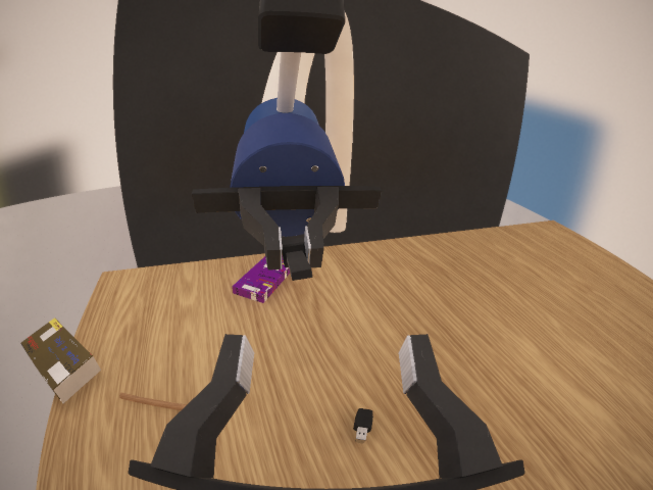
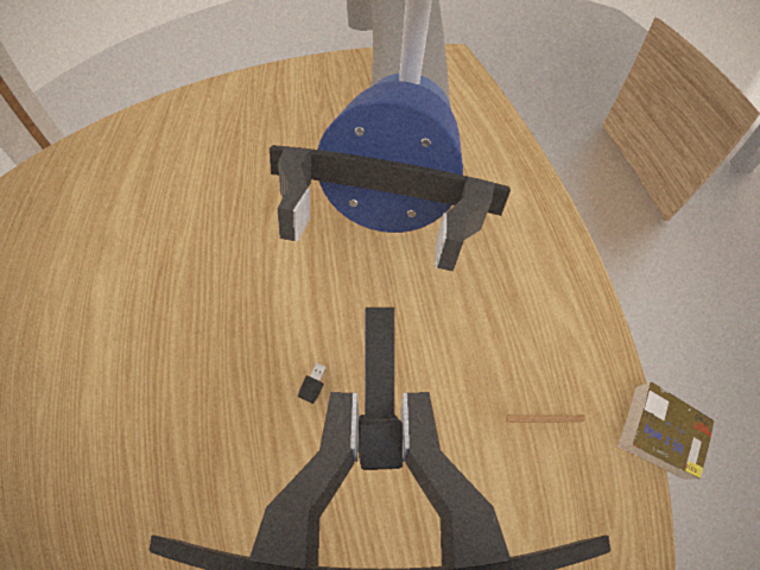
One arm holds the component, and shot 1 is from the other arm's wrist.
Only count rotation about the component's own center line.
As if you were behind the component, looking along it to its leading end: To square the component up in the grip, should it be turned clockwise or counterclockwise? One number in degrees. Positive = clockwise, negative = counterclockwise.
-7
